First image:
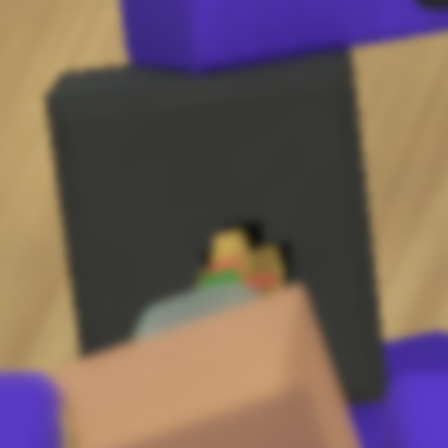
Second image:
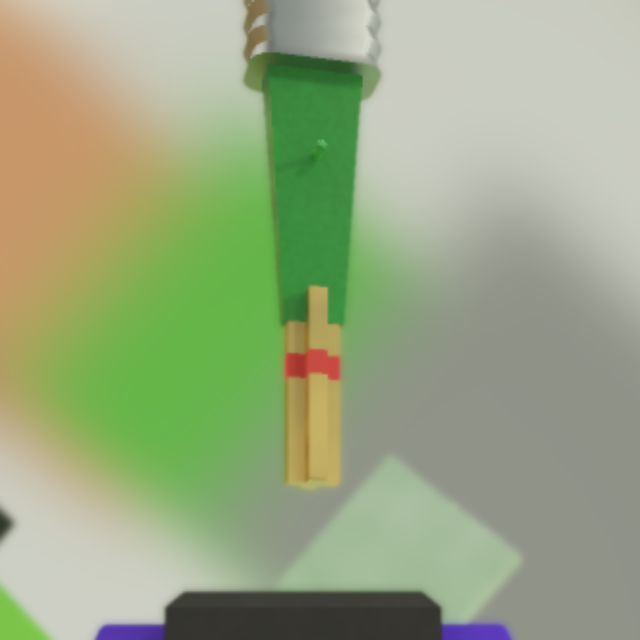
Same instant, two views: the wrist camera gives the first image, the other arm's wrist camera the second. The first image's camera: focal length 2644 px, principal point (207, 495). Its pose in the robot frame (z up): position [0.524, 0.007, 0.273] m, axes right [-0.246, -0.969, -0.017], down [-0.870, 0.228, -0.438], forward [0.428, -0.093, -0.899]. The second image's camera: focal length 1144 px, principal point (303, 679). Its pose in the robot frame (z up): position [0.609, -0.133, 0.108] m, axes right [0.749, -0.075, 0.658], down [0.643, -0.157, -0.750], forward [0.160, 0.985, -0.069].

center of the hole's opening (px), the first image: (247, 266)
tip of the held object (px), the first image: (241, 269)
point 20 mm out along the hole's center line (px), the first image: (244, 322)
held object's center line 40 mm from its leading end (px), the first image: (232, 405)
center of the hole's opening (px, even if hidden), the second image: (292, 598)
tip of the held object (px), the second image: (312, 484)
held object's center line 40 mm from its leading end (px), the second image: (312, 91)
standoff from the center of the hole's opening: 11.5 mm
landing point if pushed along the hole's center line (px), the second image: (312, 598)
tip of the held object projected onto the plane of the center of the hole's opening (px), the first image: (243, 240)
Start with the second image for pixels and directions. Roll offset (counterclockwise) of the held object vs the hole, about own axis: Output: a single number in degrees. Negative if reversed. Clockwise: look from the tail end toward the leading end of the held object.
13
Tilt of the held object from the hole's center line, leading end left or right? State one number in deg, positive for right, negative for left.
0
